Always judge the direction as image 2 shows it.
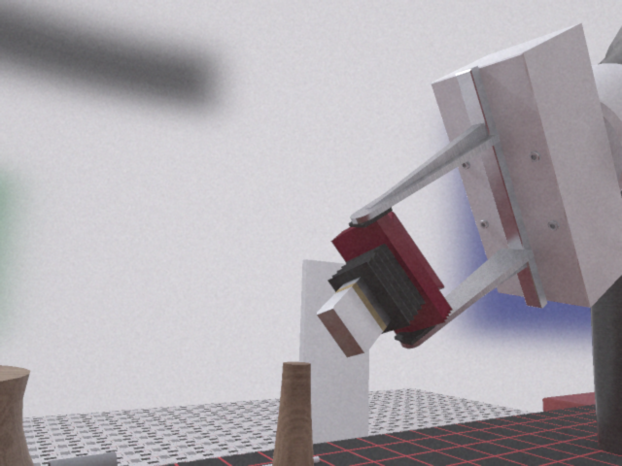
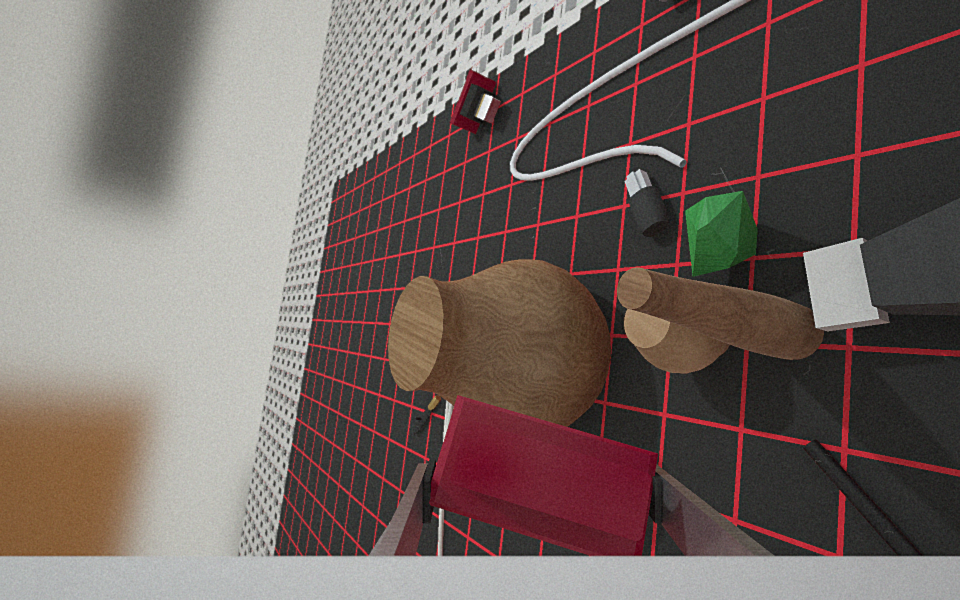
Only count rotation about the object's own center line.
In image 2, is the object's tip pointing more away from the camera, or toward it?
Away

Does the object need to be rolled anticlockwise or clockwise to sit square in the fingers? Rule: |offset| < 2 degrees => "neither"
Anticlockwise
